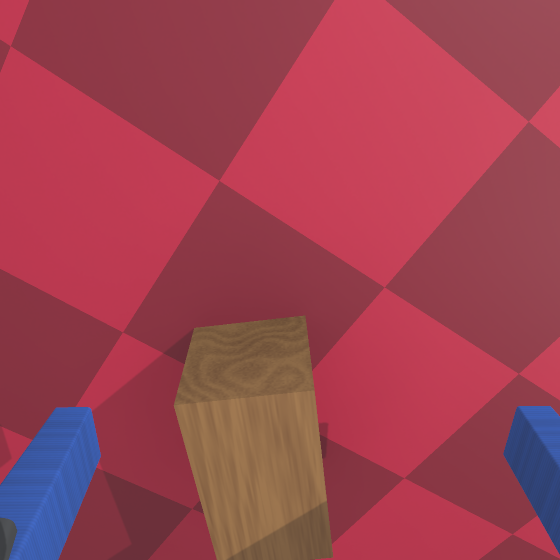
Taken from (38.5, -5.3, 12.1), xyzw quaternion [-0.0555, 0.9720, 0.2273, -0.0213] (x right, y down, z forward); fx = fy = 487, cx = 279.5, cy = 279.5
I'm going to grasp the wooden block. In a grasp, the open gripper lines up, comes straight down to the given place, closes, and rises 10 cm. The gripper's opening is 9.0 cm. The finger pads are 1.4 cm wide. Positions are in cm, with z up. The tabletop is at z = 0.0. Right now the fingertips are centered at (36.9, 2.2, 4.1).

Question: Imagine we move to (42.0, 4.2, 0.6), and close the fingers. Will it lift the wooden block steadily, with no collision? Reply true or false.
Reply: false

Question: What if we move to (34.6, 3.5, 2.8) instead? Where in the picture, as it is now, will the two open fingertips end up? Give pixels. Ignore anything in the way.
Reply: (208, 439) and (557, 438)

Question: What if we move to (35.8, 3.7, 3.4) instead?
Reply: (157, 460) and (521, 458)
